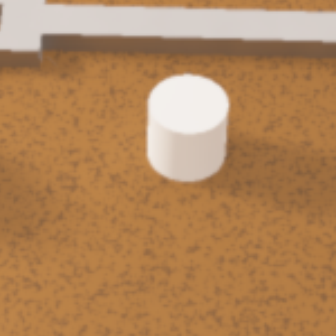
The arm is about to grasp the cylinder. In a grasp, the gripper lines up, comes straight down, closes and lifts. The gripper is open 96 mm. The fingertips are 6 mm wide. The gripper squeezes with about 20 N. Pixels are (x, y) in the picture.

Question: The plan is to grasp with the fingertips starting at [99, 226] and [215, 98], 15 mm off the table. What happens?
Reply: It's held firmly, and lifts cleanly.
